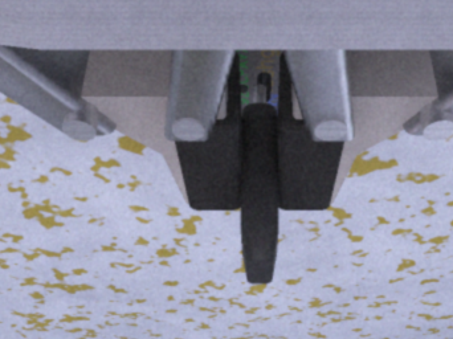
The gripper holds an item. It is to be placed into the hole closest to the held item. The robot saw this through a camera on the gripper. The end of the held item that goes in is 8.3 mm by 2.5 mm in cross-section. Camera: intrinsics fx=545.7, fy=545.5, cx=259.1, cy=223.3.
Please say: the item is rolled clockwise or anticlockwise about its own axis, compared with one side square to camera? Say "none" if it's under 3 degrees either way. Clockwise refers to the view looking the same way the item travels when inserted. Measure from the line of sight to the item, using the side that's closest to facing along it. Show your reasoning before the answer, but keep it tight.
Across its tip, its midline runs from [253, 97] to [265, 97]
Square to the camera, that would run from [253, 97] to [265, 97]
So it's rolled about 0°
So: none

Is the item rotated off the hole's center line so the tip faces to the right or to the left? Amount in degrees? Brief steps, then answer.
Tip at [259, 97]
30 mm back along its center line: [259, 235]
If it were straight, that would be at [264, 232]
The difference has a component of 5.2 px to the left
At about 5.9 px/mm, that's 5.2 / 5.9 = 0.9 mm
Its back end leans asin(0.9 / 30) = 2° that way, so its tip points to the right
So: Right, 2 degrees

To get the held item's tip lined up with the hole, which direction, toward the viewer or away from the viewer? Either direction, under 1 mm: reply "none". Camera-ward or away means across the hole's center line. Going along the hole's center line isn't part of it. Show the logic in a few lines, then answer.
Tip at [259, 97], hole at [264, 87]
Gap along the axis ≈ 3.3 mm
Pushed straight in, it lands at [259, 85]
Its miss has a component of 2.6 px toward the viewer
Scale that way ≈ 3.55 px/mm
Offset = 2.6 / 3.55 = 0.7 mm
So: none

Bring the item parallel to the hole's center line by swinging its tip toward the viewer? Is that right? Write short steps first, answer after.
If it were straight, the item would be seen about 48° from end-on
It's seen about 49° from end-on
Its back end leans 49 - 48 = 1° away from the viewer, so its tip points toward the viewer
So: No

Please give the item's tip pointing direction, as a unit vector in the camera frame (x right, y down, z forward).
[0.00, -0.89, 0.47]

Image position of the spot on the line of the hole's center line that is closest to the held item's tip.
[264, 100]
